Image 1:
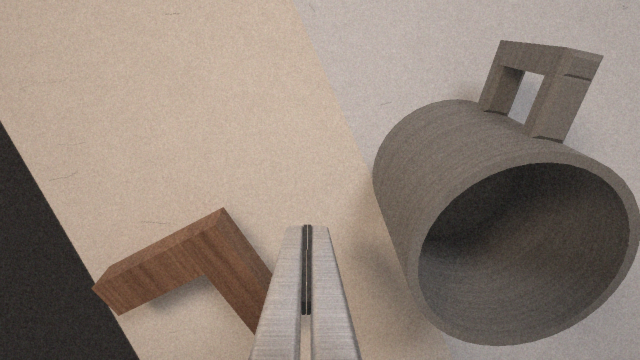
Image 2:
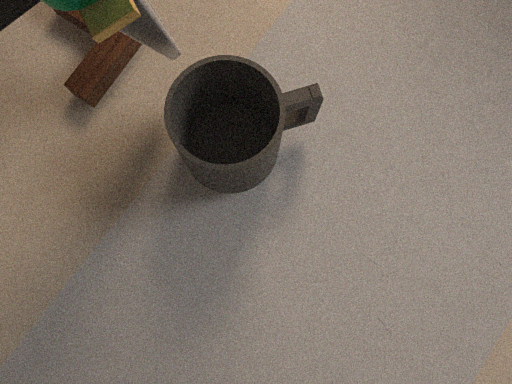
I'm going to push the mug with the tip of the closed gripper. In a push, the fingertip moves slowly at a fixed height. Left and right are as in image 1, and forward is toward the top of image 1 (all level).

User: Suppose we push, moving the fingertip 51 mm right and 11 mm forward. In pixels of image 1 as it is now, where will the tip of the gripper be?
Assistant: (435, 205)

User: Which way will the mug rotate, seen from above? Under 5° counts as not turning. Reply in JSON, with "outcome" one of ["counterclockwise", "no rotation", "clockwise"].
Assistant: {"outcome": "no rotation"}

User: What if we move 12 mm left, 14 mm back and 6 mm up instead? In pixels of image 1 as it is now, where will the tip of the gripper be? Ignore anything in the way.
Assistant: (276, 269)

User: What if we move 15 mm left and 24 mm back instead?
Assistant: (273, 280)

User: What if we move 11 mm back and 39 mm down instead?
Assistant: (308, 210)
